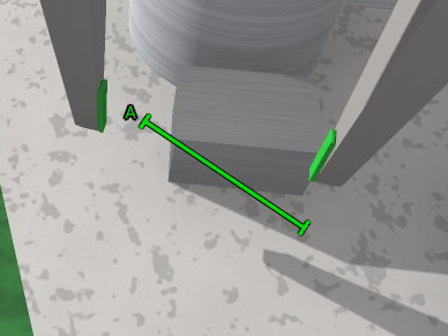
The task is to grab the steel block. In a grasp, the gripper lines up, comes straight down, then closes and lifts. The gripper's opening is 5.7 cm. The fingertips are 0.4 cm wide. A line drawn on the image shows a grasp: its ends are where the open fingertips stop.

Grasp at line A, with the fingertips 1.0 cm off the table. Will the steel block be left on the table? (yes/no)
yes
